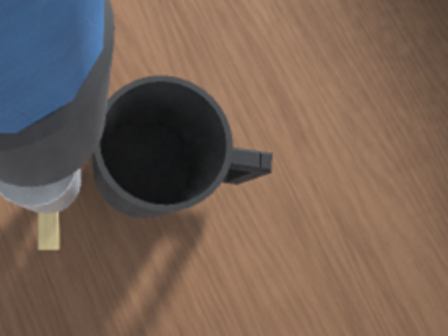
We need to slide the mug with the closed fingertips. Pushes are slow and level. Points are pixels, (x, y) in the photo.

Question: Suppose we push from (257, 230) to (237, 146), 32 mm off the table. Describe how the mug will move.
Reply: It slides, and turns counterclockwise by about 35° (seen from above).
